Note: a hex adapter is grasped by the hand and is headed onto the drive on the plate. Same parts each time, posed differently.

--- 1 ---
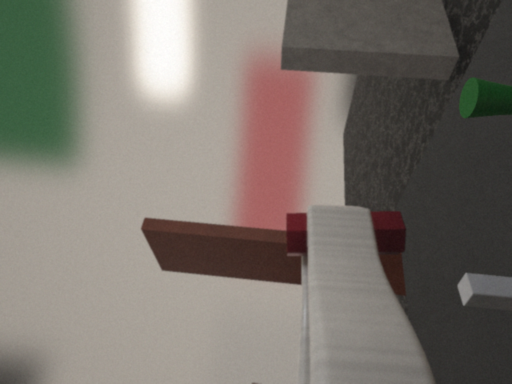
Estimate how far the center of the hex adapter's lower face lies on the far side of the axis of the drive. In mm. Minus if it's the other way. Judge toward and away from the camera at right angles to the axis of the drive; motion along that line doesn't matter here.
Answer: +13
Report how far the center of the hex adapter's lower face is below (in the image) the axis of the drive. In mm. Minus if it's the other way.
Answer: -14
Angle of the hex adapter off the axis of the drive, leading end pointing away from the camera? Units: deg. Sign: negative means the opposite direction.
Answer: 0
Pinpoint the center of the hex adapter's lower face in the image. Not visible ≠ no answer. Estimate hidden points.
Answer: (399, 233)
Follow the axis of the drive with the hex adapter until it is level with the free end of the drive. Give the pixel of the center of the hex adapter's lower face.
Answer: (446, 237)

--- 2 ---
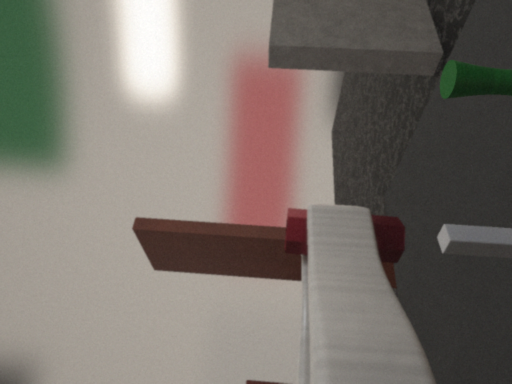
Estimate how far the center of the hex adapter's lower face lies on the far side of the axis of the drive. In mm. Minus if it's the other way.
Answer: +4
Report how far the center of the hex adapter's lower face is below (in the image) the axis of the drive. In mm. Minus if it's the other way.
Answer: +1
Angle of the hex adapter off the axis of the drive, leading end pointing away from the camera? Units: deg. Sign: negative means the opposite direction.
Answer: 0
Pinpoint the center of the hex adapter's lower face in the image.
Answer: (398, 239)
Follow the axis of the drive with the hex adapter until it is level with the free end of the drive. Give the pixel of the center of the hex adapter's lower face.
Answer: (437, 242)

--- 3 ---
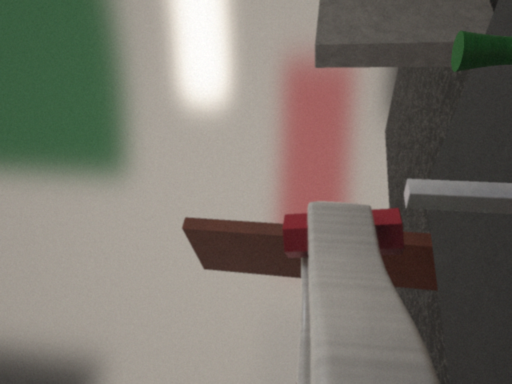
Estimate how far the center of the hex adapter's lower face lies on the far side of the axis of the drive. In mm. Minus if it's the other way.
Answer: +1
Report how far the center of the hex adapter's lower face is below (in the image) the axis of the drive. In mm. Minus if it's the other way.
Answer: +11
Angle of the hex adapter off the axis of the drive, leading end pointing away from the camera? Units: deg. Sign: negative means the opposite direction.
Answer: -4
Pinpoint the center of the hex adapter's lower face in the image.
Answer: (401, 231)
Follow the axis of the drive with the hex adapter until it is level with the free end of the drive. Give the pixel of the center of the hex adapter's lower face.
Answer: (404, 231)

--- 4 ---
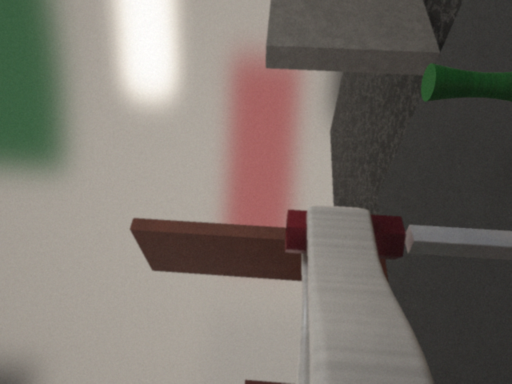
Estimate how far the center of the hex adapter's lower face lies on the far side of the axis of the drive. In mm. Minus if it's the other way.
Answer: 0
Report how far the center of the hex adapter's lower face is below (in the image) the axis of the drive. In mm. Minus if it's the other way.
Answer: 0
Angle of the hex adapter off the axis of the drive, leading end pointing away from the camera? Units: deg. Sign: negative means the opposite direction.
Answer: 0
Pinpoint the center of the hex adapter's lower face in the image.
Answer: (398, 238)
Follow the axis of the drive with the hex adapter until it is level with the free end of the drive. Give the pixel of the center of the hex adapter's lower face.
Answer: (408, 238)

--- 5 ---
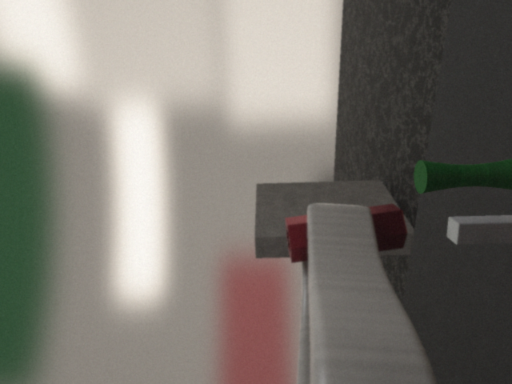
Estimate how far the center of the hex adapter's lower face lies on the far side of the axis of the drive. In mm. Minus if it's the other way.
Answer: +6
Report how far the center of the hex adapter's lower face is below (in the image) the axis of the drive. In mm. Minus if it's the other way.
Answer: -2
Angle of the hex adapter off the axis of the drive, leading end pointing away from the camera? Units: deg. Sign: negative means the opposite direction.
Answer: +1
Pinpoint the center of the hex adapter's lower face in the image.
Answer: (398, 225)
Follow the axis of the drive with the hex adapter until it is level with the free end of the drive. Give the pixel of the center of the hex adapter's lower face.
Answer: (443, 224)

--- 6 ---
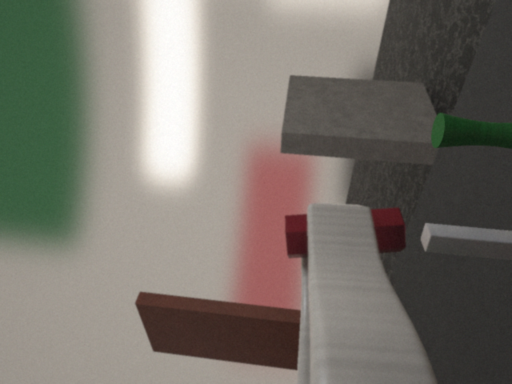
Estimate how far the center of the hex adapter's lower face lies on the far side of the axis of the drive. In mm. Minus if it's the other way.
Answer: -1
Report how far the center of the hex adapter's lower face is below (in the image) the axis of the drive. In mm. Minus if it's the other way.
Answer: -1
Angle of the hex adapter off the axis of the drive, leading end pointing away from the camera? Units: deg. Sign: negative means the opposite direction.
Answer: -2
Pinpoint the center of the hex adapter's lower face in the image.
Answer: (400, 229)
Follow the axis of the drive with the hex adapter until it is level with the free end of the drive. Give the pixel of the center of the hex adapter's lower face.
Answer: (427, 232)

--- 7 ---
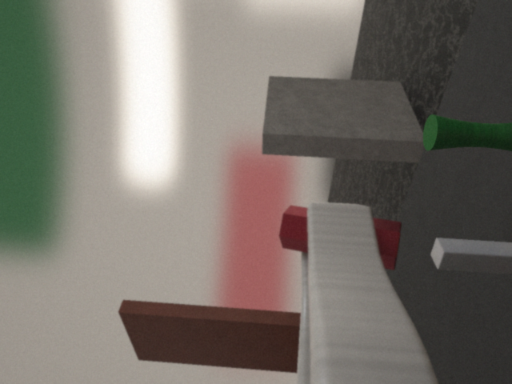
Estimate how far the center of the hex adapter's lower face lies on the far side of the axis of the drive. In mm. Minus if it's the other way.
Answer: +3
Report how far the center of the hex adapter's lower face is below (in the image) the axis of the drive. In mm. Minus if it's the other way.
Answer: -1
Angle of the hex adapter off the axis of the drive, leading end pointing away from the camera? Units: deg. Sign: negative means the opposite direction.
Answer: -19
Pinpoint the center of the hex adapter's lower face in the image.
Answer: (398, 246)
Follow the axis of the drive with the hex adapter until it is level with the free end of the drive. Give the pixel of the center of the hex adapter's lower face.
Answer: (432, 248)

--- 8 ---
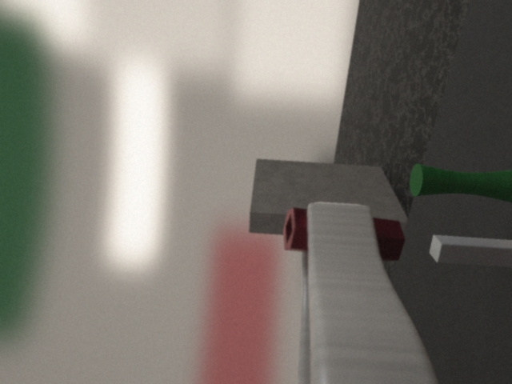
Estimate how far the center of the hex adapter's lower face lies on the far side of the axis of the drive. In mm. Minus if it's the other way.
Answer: +3
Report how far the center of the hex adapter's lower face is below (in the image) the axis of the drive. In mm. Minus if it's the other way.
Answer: -1
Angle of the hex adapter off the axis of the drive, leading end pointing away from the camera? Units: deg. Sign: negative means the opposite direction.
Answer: +10
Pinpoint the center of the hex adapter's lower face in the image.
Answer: (393, 241)
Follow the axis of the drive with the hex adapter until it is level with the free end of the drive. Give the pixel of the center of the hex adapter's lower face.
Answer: (431, 244)
